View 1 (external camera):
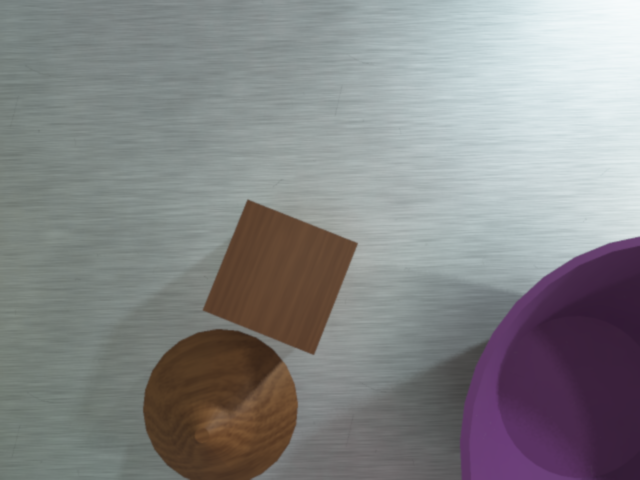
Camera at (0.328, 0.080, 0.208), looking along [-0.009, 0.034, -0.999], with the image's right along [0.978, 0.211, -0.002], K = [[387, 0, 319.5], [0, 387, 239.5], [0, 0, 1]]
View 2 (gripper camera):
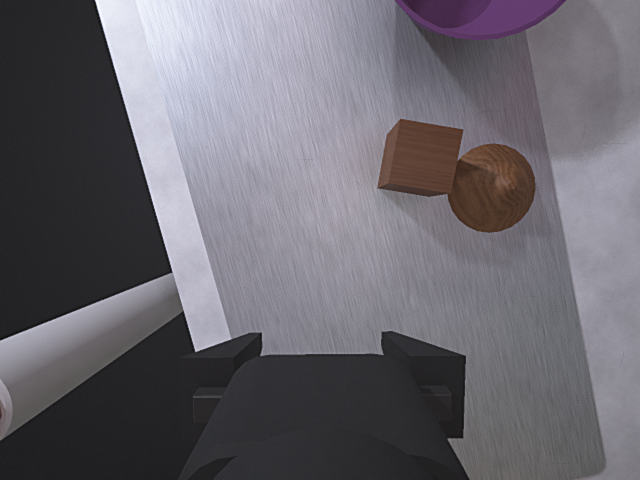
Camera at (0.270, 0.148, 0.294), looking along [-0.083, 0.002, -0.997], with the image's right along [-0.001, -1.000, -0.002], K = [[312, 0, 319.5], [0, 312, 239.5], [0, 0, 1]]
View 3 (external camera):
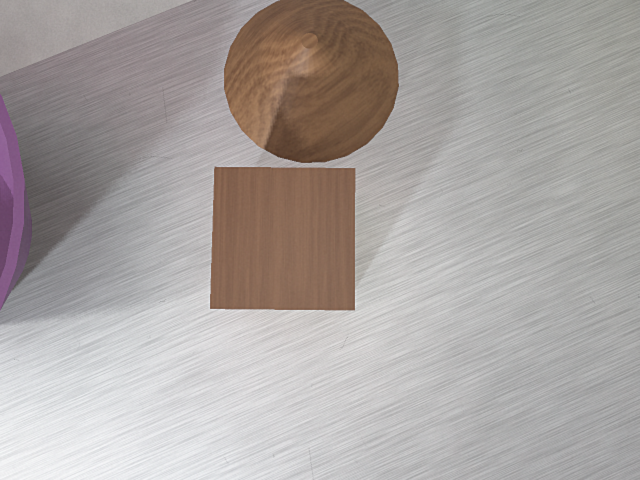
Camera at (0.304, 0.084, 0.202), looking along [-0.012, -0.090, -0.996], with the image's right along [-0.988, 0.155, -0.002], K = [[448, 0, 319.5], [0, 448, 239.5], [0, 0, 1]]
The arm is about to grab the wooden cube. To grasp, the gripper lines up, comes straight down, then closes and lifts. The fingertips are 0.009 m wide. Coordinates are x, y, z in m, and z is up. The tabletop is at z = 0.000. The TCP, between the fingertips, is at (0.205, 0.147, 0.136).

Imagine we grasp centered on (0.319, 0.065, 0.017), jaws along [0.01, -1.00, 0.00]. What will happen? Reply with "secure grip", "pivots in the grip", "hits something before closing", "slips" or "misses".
secure grip
